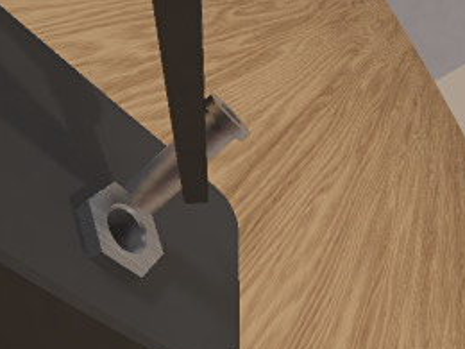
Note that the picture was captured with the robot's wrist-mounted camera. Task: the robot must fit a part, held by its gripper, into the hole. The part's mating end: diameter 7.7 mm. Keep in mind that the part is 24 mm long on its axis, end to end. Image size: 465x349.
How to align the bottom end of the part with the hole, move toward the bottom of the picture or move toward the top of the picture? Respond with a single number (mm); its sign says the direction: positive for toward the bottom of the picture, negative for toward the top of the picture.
3.5
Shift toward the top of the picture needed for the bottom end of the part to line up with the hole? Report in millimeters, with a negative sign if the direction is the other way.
-3.5
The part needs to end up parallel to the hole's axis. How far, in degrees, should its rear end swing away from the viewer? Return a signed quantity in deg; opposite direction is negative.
-15
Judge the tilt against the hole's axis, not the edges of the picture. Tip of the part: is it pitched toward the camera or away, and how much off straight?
Toward, 15°
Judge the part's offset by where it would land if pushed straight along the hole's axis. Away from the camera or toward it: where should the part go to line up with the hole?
Toward it
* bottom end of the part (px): (140, 199)
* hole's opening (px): (127, 228)
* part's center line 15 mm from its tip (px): (196, 146)
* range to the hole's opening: 11.6 cm
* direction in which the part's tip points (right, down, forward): [-0.72, 0.67, 0.19]
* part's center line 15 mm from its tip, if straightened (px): (199, 163)
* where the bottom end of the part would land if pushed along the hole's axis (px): (129, 205)
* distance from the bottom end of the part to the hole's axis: 5.4 mm
